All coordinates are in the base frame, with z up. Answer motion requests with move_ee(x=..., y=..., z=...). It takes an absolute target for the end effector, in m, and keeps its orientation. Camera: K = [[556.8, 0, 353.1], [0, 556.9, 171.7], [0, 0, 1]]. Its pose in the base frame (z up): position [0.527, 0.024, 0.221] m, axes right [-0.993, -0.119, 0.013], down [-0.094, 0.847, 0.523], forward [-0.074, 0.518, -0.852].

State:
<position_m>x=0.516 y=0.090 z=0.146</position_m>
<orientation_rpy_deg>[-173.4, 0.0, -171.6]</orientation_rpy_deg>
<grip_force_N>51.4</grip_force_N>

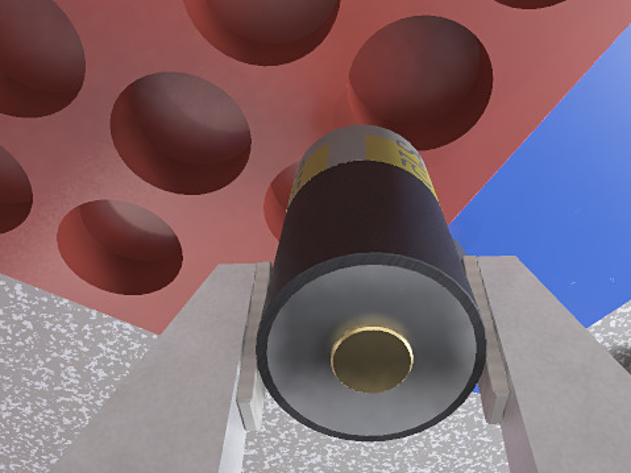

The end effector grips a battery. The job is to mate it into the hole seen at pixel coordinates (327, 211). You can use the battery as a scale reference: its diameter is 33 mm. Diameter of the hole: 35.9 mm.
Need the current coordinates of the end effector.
x=0.516 y=0.090 z=0.146
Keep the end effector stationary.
move_ee(x=0.516, y=0.090, z=0.146)
